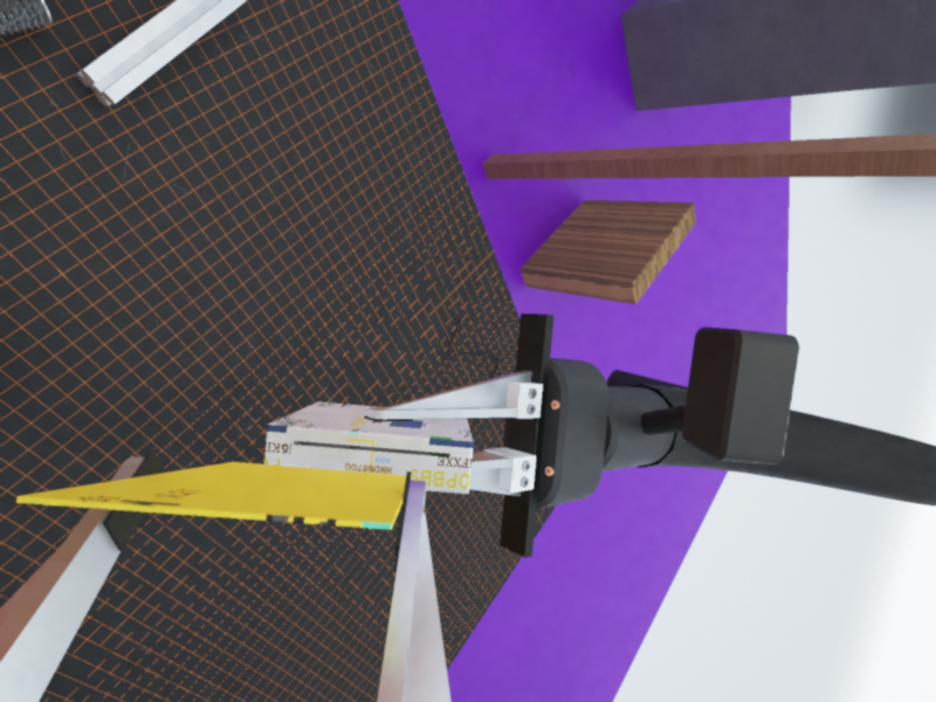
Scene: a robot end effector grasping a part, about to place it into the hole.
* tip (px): (323, 470)
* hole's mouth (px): (372, 449)
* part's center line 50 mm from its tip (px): (276, 487)
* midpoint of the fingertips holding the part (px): (284, 474)
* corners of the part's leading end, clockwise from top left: (238, 462), (407, 475), (407, 478), (237, 465)
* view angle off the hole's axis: 13°
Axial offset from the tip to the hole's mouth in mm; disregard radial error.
Hard to tell from nearly end-on: probably 9 to 29 mm. A look from the side would help.
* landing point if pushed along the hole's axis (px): (338, 455)
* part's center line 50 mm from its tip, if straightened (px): (269, 525)
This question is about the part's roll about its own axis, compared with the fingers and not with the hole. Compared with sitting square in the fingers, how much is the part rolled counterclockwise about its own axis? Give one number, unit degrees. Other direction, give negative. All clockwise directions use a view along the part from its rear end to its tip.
0
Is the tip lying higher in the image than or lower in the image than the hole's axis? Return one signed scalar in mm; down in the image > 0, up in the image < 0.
2.0
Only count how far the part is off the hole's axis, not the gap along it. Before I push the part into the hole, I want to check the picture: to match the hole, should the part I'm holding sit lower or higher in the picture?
higher
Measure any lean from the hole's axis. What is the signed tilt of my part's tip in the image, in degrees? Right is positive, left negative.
-2°
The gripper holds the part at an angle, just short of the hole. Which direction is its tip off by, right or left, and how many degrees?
Left, 2 degrees
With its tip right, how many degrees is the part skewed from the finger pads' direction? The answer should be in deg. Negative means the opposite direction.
-1
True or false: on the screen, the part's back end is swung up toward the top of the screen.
True
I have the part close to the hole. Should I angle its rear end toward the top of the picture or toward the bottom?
Bottom
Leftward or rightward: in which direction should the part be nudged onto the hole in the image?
Rightward
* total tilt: 9°
